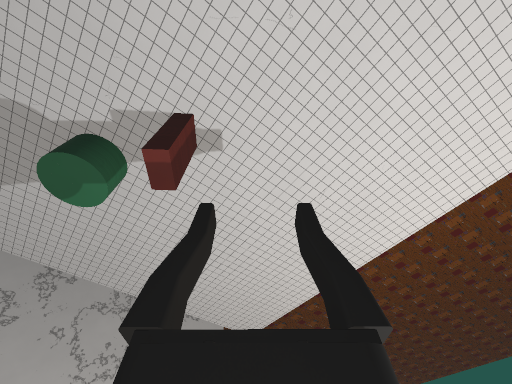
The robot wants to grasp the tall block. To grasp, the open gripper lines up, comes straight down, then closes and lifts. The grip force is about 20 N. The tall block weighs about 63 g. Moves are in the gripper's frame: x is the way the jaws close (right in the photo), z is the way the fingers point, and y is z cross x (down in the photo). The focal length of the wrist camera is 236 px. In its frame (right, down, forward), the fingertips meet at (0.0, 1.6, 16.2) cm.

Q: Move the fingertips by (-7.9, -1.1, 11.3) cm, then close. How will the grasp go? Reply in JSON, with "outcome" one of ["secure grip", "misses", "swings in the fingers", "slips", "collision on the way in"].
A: {"outcome": "secure grip"}

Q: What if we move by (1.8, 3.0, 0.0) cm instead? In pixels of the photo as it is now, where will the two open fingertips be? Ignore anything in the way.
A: (243, 244) and (316, 244)

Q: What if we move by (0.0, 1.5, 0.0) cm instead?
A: (217, 230) and (293, 230)

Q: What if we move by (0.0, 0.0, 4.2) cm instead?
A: (222, 181) and (289, 181)

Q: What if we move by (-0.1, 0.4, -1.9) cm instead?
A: (210, 239) and (298, 239)
